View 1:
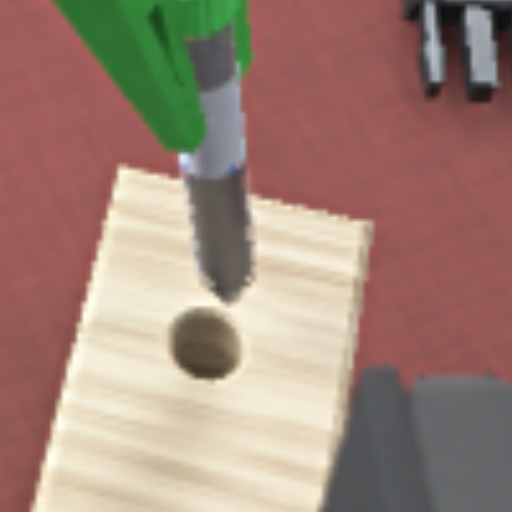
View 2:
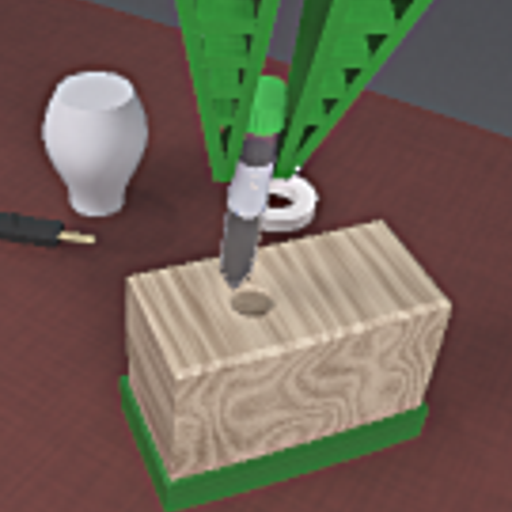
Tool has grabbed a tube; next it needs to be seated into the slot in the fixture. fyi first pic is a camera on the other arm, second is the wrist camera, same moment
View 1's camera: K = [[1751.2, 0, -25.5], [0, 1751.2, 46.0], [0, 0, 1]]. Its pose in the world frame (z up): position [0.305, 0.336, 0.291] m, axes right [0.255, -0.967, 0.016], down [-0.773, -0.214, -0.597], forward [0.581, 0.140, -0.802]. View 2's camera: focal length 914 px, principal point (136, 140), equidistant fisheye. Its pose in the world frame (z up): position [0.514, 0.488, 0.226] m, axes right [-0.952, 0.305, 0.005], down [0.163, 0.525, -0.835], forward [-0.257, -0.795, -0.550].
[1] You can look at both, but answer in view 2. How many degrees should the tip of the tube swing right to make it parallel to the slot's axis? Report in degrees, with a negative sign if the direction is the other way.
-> 3
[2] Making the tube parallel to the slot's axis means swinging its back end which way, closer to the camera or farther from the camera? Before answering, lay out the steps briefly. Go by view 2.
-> If it were straight, the tube would be seen about 48° from end-on
It's seen about 35° from end-on
Its back end leans 48 - 35 = 13° closer to the camera, so its tip points farther from the camera
=> farther
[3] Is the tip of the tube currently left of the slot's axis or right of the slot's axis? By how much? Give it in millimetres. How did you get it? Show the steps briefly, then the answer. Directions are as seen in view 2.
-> Tip at (232, 286), slot at (251, 300)
Gap along the axis ≈ 5.2 mm
Pushed straight in, it lands at (231, 300)
Its miss has a component of 20.3 px left
Scale that way ≈ 3.73 px/mm
Offset = 20.3 / 3.73 = 5.4 mm
=> 5.4 mm left
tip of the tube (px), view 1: (230, 299)
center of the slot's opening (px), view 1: (207, 344)
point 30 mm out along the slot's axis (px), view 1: (235, 240)
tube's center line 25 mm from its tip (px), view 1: (217, 195)
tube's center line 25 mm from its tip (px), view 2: (243, 227)
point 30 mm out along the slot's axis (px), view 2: (262, 212)
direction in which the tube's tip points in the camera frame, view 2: [-0.02, 0.69, 0.72]
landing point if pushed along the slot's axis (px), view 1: (225, 316)
